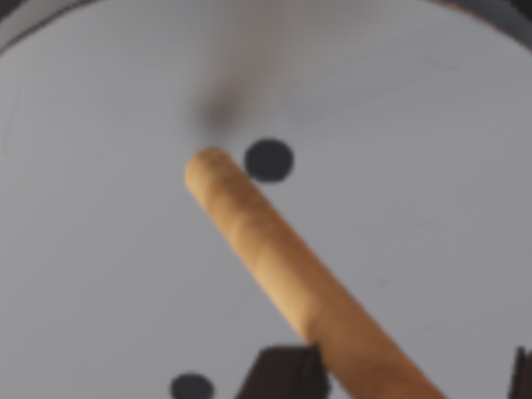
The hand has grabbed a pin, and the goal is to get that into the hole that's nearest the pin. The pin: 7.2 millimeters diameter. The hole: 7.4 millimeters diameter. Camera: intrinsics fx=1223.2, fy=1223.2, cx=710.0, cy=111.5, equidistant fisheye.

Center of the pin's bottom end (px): (210, 172)
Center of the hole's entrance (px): (269, 161)
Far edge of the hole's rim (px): (267, 184)
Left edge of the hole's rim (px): (243, 160)
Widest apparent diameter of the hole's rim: 52 px
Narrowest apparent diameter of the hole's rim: 46 px
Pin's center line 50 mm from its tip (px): (363, 359)
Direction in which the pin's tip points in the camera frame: [-0.63, -0.34, 0.70]
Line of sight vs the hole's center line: 29°
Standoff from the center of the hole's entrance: 7 mm
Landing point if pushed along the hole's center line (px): (212, 146)
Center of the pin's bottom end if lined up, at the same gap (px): (269, 187)

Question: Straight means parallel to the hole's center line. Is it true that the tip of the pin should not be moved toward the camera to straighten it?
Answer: No

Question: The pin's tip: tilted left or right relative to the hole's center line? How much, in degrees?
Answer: Left, 20°

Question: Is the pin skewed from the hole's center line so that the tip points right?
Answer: No

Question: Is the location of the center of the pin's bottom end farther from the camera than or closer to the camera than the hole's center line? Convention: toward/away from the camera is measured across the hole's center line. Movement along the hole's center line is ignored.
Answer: Closer

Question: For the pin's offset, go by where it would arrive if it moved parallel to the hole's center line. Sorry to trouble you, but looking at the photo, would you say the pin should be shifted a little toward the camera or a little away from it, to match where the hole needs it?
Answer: away
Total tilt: 21°
